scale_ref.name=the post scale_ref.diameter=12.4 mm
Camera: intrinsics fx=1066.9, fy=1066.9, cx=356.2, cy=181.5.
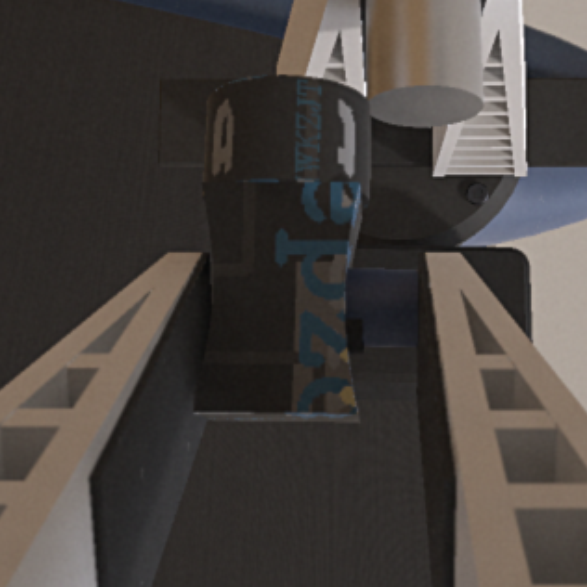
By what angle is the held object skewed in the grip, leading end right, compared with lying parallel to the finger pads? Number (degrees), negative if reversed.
0
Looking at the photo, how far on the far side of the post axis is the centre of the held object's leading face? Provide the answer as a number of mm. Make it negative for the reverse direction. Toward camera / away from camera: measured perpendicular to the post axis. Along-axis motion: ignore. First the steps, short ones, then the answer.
Leading end at [289, 103], post at [424, 107]
Gap along the axis ≈ 0.3 mm
Pushed straight on, it lands at [289, 100]
Its miss has a component of 6.1 px toward the camera
Scale that way ≈ 3.42 px/mm
Offset = 6.1 / 3.42 = 1.8 mm
Answer: -1.8
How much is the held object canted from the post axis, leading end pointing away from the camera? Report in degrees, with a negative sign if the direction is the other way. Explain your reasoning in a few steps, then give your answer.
If it were straight, the held object would be seen about 69° from end-on
It's seen about 70° from end-on
Its rear end leans 70 - 69 = 1° away from the camera, so its leading end points toward the camera
Answer: -1
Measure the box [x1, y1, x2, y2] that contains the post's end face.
[366, 85, 483, 126]
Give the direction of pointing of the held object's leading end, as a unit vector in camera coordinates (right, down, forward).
[0.01, -0.96, 0.27]
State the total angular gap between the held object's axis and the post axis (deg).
1°
